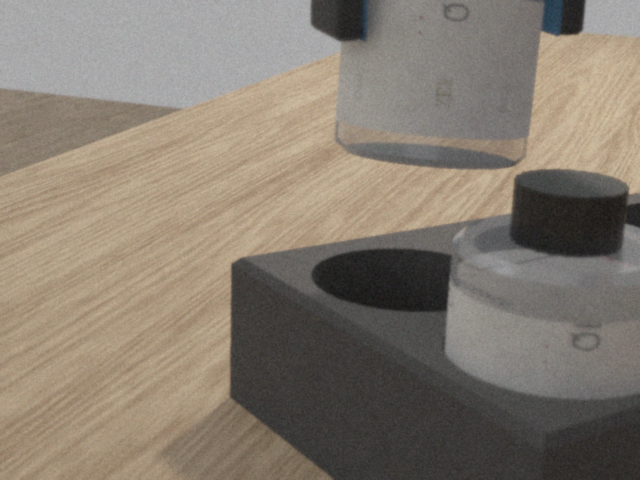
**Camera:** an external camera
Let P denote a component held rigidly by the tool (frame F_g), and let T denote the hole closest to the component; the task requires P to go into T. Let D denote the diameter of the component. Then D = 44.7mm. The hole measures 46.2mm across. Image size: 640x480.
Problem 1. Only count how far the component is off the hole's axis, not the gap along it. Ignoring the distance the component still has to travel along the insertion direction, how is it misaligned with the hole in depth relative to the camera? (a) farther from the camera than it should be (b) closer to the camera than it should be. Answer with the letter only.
b

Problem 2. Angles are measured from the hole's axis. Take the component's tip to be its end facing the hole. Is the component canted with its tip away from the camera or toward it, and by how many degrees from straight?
Tip toward the camera, 6°

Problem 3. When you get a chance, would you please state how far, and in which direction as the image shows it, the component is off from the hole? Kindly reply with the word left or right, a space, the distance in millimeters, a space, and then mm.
right 3.5 mm

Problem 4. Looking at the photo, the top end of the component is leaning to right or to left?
right
